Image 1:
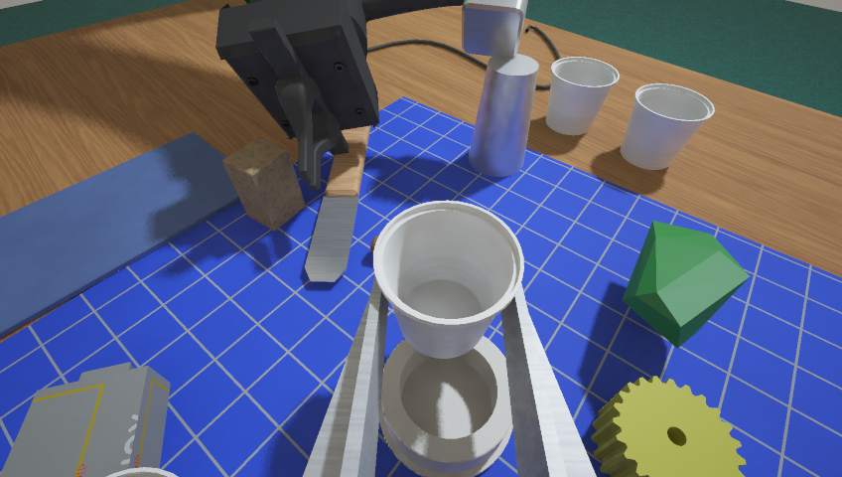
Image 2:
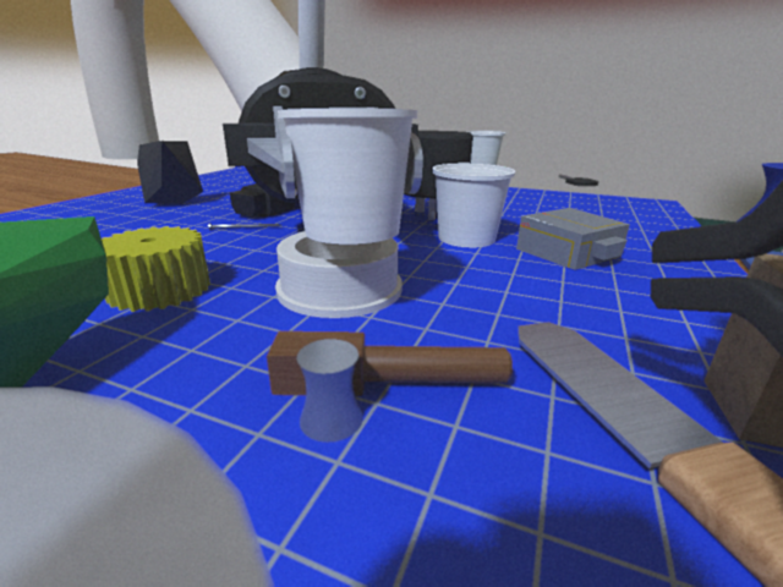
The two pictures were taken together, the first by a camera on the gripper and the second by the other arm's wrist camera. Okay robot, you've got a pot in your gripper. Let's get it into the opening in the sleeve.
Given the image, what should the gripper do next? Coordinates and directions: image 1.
Tilt the pot's rear end 4 degrees further from the camera, pivoting on its bottom. Shift the pot 5 mm to the right and 21 mm nearer to the camera. Then slide it straight in.
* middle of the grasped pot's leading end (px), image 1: [442, 316]
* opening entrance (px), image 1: [448, 385]
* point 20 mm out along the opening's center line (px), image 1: [451, 361]
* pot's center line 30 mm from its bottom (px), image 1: [446, 271]
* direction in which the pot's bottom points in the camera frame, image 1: [0.00, 0.61, 0.79]
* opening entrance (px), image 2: [338, 244]
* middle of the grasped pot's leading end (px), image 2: [352, 231]
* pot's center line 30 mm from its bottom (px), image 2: [349, 140]
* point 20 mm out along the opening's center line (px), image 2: [336, 194]
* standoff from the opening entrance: 11 mm
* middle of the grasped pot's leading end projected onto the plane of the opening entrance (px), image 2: [353, 261]
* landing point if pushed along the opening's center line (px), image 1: [440, 330]
